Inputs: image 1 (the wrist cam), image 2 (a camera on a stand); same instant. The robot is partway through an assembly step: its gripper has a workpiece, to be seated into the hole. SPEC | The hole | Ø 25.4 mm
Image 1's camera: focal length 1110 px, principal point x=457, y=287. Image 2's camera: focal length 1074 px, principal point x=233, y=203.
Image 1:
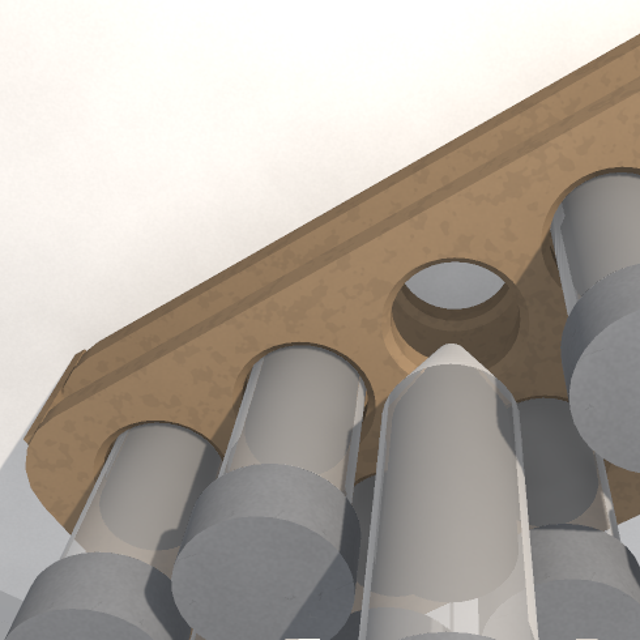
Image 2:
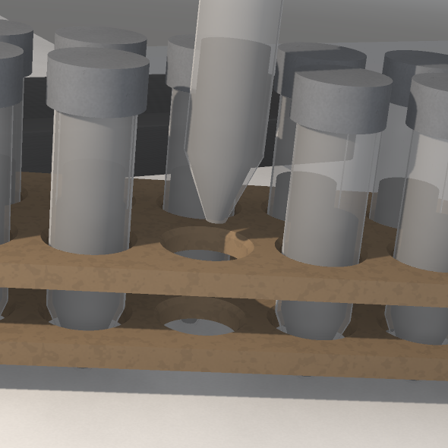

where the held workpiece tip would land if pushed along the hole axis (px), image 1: x=451, y=340
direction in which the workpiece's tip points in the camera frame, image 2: [-0.11, 0.95, 0.29]
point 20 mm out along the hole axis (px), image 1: x=455, y=378
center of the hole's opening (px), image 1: x=455, y=325
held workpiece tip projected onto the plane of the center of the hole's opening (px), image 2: x=214, y=240
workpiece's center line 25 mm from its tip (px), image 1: x=450, y=434
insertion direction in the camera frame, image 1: [-0.01, -0.44, 0.90]
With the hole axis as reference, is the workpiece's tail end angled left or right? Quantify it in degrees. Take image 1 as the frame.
0°
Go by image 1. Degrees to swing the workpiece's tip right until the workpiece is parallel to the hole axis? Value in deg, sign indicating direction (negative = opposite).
0
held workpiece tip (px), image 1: x=451, y=356
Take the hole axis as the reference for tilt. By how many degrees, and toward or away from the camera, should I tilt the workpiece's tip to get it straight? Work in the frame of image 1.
2 degrees, away from the camera.
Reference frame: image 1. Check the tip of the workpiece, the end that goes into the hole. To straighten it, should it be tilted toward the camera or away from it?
Away from it
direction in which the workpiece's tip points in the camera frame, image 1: [0.00, -0.47, 0.88]
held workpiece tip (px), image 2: x=215, y=220
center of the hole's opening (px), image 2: x=206, y=242
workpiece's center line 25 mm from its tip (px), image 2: x=225, y=140
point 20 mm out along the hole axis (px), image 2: x=212, y=180
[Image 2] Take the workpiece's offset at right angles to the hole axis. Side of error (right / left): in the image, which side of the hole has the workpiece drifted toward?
Right
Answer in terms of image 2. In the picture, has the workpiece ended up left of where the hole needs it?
No
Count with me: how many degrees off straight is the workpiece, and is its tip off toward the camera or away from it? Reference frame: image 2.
2 degrees, toward the camera.
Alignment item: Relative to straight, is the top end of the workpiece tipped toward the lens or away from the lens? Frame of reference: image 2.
The top end is tipped 2° away from the lens.
